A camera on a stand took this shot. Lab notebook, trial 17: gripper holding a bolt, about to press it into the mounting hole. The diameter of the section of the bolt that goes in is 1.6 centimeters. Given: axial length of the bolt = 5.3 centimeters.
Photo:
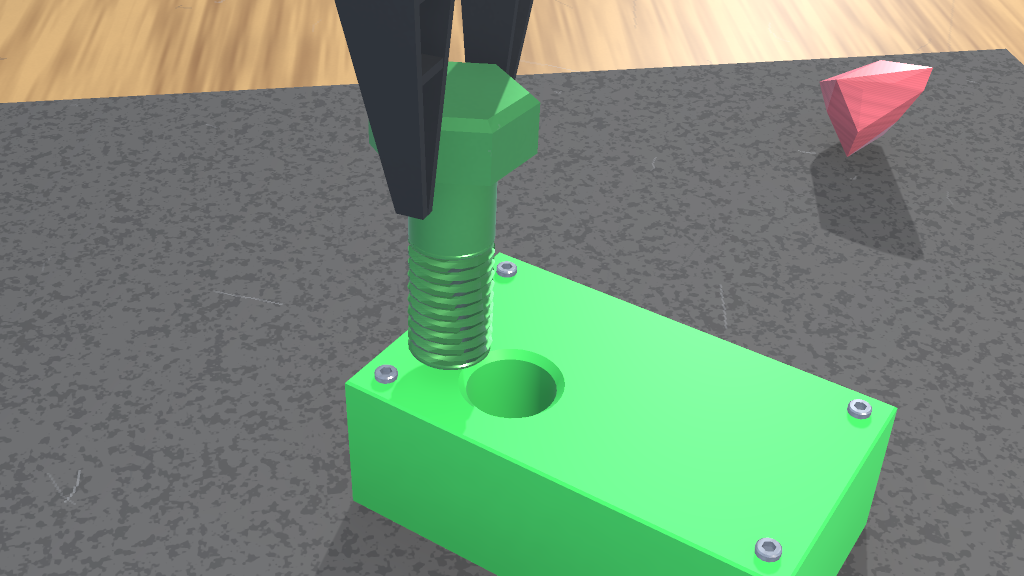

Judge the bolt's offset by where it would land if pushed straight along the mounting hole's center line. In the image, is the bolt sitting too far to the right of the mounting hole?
No

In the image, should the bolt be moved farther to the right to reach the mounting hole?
Yes

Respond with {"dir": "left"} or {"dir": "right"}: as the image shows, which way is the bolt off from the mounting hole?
{"dir": "left"}

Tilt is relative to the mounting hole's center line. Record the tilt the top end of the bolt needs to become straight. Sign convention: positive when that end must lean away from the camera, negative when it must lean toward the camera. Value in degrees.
-3°

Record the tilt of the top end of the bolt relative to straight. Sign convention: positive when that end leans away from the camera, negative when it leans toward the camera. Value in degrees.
3°

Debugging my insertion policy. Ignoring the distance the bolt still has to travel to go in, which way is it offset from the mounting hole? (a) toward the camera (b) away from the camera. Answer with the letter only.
b
